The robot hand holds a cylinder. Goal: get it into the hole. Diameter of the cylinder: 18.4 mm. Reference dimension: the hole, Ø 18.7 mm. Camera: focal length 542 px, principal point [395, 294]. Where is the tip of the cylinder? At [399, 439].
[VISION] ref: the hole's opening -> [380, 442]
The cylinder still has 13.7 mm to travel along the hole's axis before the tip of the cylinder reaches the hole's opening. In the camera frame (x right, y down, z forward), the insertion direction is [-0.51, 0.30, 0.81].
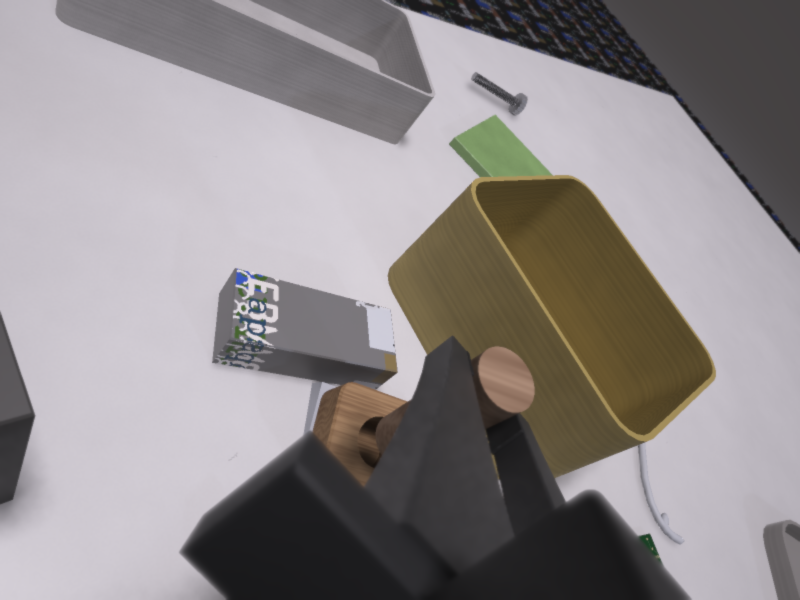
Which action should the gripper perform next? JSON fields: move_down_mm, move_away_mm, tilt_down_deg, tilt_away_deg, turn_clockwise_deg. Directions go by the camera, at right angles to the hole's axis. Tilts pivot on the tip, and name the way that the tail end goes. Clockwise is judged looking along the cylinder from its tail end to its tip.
{"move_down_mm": 0.0, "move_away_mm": 0.1, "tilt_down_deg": 11, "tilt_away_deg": -1, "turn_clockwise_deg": 0}
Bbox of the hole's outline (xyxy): [357, 416, 402, 469]
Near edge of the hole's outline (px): [357, 445]
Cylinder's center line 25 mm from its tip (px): [438, 417]
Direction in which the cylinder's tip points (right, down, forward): [-0.48, 0.47, 0.74]
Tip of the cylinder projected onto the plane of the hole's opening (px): [380, 442]
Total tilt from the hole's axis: 11°
